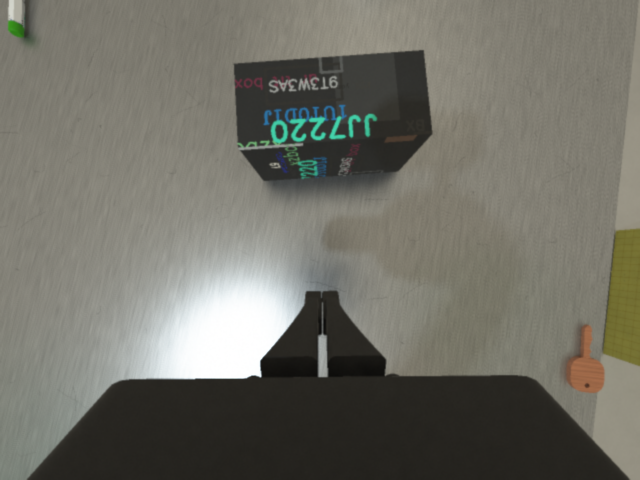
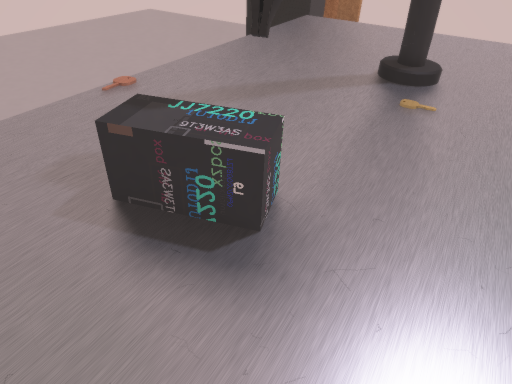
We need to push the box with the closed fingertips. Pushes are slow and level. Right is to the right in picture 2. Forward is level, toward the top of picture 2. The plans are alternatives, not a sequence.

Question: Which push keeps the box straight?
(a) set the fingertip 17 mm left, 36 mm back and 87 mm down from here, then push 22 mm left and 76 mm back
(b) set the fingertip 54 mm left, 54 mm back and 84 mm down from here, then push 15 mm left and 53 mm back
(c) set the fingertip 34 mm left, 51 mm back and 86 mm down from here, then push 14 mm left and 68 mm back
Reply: (c)

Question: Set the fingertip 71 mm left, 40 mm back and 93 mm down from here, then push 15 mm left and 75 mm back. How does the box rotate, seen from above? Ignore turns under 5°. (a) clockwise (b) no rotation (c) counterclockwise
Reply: c

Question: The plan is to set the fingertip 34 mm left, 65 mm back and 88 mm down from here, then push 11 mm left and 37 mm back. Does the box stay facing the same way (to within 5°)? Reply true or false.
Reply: true

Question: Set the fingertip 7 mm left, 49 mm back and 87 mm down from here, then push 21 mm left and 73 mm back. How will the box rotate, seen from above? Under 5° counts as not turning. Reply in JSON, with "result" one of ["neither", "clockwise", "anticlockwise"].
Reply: {"result": "clockwise"}

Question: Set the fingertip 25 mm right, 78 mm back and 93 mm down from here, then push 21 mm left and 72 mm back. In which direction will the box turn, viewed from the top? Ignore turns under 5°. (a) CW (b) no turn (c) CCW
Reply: a

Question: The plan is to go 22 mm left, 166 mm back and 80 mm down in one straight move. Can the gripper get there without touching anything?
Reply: No.

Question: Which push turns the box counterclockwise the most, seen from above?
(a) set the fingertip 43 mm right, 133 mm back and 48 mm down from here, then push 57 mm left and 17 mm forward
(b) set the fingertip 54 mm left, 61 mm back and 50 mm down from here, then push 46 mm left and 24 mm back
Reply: (b)

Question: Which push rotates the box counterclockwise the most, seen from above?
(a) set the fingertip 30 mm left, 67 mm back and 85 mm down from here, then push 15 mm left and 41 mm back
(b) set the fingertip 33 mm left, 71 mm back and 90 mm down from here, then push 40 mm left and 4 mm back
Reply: (b)

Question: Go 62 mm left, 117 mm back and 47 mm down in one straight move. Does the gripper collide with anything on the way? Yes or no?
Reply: Yes

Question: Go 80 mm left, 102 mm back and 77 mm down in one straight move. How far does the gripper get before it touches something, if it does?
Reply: About 108 mm
